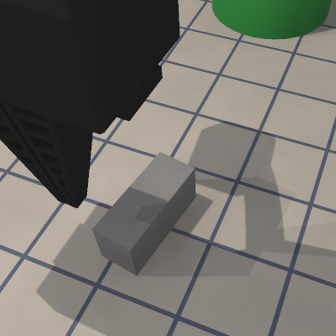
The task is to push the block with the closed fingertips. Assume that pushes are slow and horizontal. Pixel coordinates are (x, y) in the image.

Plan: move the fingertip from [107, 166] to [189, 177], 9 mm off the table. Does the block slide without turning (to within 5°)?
No
